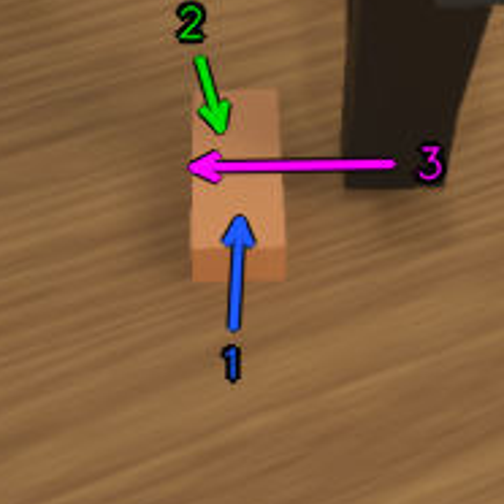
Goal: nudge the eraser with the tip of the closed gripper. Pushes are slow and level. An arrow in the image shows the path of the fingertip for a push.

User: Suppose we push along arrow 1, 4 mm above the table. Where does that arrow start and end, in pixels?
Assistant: From (233, 327) to (239, 220)

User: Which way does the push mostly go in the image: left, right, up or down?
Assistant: up

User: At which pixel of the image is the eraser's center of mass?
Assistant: (237, 180)

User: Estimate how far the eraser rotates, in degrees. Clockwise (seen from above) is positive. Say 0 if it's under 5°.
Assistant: 0
